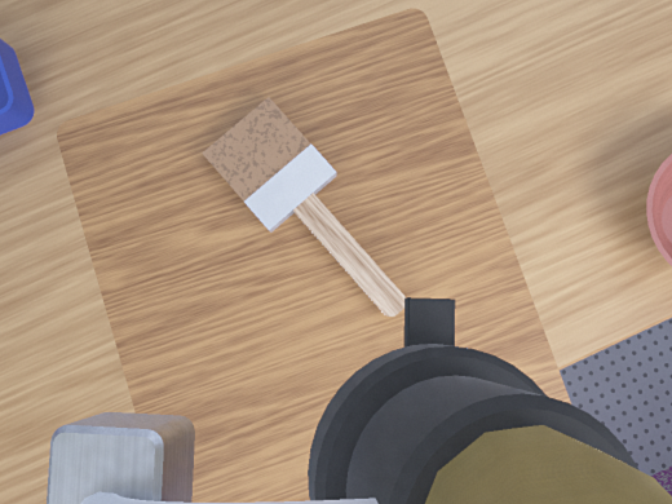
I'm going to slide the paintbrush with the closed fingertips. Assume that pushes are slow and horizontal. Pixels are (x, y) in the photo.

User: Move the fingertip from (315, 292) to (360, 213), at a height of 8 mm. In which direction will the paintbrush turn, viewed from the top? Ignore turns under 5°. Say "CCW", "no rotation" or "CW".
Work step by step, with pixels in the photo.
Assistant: In the photo, it goes mostly up.
The center of mass is at (297, 195).
The push's line passes right of the center of mass.
Pushing up, right of the center of mass, turns it counterclockwise.
Answer: CCW
